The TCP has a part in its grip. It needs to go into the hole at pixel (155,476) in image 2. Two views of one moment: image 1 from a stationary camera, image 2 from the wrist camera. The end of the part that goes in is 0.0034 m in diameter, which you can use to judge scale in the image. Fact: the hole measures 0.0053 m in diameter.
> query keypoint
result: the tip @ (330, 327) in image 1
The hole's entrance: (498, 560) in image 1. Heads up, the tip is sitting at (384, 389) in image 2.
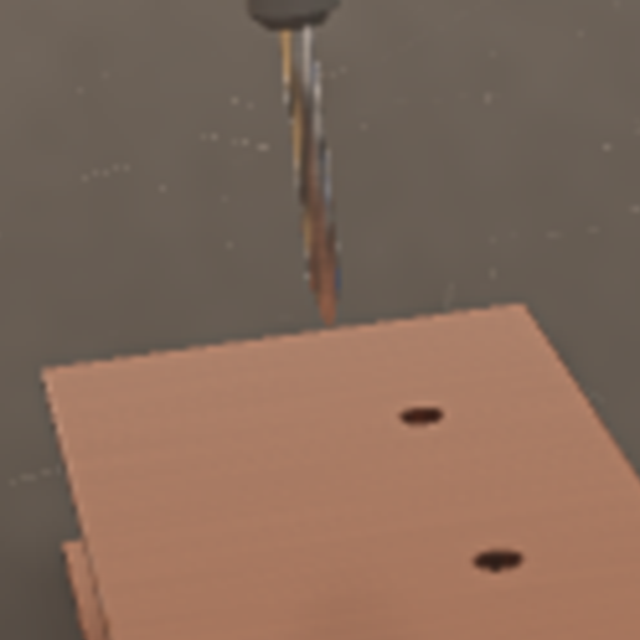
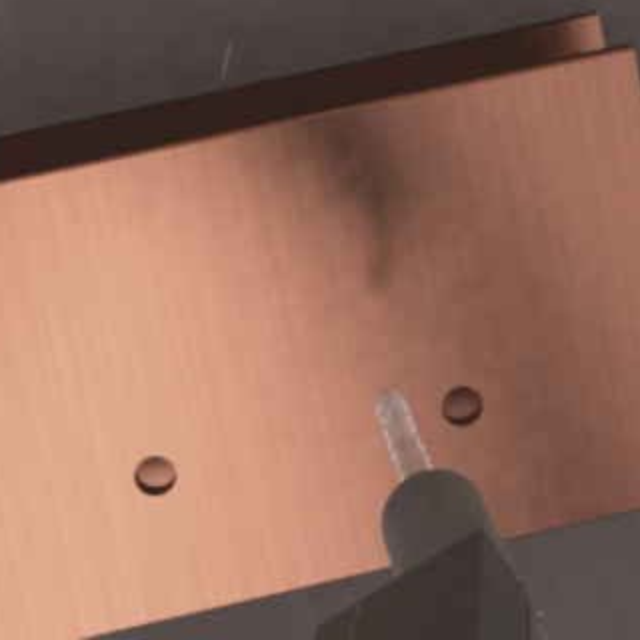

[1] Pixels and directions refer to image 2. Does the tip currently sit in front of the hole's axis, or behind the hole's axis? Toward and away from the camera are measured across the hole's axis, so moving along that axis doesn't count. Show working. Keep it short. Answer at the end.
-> Image 2: tip at (384, 389), hole at (155, 476)
Image 1: tip at (330, 327), hole at (498, 560)
Let g be the gap along the axis, d the offset away from image 2's camera, and s the offset to the right in image 2
s ≈ 27.3 mm
In image 2 it looks -11.6 mm out along the axis: 0.42 g + 0.9 d - 0.13 s = -11.6
In image 1 it looks 26.1 mm out along the axis: 0.9 g + 0.01 d + 0.44 s = 26.1
Solving: g = 15.8 mm, d = -16.3 mm
=> In front
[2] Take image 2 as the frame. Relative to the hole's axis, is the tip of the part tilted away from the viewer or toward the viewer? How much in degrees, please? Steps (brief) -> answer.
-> If it were straight, the part would be seen about 22° from end-on
It's seen about 21° from end-on
Its tail end leans 22 - 21 = 1° toward the viewer, so its tip points away from the viewer
=> 1° away
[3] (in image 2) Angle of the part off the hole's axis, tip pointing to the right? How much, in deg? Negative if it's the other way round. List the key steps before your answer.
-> Tip at (384, 389)
30 mm back along its center line: (425, 497)
If it were straight, that would be at (408, 508)
The difference has a component of 17.2 px to the right
At about 10.23 px/mm, that's 17.2 / 10.23 = 1.7 mm
Its tail end leans asin(1.7 / 30) = 3° that way, so its tip points to the left
=> -3
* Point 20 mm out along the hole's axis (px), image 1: (487, 379)
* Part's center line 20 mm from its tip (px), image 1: (309, 149)
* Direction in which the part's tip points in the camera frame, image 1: [0.12, 0.92, 0.37]
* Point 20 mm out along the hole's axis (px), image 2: (145, 554)
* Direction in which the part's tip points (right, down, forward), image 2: [-0.15, -0.08, 0.99]
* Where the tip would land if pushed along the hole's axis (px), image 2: (374, 340)
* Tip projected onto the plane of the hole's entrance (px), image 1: (340, 460)
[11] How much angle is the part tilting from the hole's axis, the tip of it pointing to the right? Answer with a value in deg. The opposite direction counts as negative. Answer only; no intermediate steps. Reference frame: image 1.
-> 2
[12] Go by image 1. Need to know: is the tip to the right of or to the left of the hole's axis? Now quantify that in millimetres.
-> 15.9 mm left
